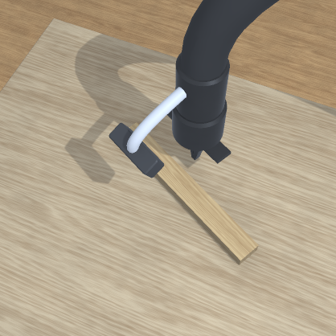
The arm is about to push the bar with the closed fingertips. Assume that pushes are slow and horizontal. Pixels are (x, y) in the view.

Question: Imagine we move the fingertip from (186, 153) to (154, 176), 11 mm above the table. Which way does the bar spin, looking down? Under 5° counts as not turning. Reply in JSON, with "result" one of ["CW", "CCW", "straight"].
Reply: {"result": "CCW"}
